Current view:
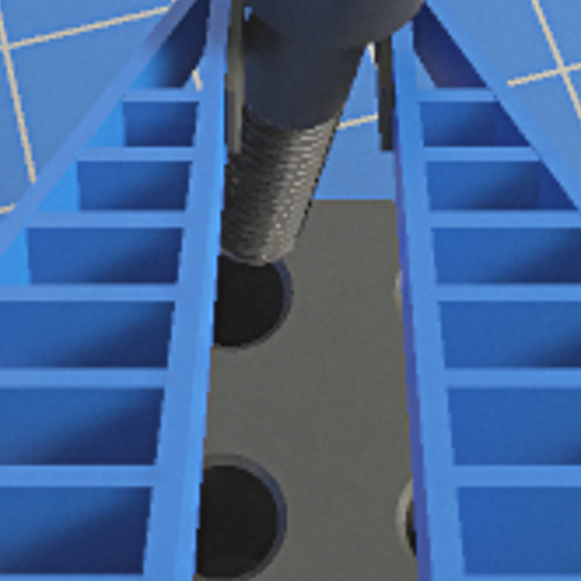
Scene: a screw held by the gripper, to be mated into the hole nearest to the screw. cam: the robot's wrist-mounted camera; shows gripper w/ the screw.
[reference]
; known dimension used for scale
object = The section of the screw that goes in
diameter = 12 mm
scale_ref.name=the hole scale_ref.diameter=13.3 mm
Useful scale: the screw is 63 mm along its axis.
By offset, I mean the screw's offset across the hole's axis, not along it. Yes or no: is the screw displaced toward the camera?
Yes
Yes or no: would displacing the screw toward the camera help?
No
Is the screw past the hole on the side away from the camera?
No
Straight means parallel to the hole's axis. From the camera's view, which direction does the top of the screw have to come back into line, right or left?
Left
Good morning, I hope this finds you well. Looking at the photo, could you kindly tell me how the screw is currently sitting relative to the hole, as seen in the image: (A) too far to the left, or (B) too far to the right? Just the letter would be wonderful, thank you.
B
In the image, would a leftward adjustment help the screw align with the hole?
Yes
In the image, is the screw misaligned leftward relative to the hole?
No
